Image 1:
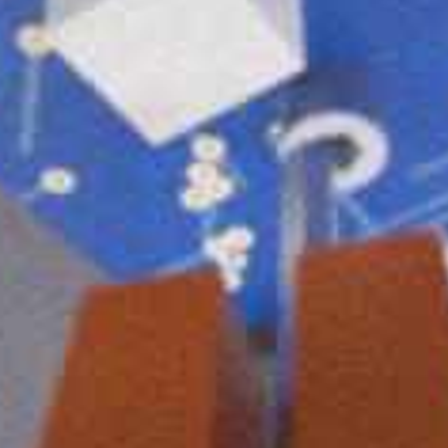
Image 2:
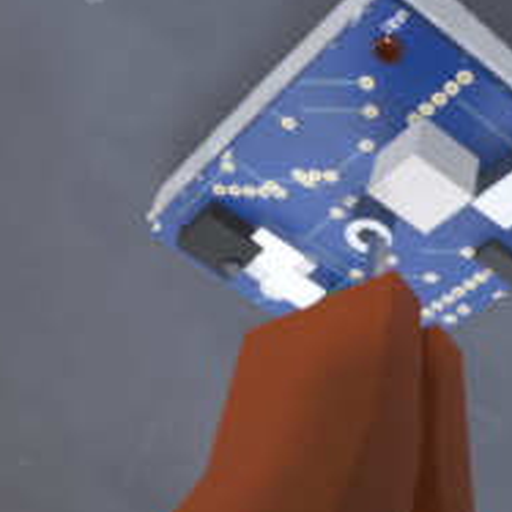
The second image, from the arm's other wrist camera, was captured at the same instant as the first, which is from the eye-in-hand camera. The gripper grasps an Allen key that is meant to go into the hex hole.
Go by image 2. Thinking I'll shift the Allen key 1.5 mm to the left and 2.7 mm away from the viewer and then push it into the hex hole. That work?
No. Tilt the Allen key's rear end 6 degrees to the left and 7 degrees away from the viewer, pivoting on its tip. Turn it 24 degrees anticlockwise, as seen from its rear end. Then make that move, and slide it straight in.
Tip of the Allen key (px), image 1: (309, 159)
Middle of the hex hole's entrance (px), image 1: (333, 153)
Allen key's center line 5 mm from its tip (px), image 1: (309, 210)
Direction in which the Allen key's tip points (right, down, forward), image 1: [0.01, -0.68, 0.73]
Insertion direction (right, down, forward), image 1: [-0.05, -0.78, 0.62]
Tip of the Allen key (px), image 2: (377, 241)
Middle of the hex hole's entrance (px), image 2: (368, 236)
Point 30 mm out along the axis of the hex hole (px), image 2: (327, 402)
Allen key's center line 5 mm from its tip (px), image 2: (376, 264)
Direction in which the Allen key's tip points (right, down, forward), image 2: [-0.03, -0.55, 0.84]
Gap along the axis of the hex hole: 3.1 mm
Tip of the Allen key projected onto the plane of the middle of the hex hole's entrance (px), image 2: (381, 226)
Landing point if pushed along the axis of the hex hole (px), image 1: (307, 123)
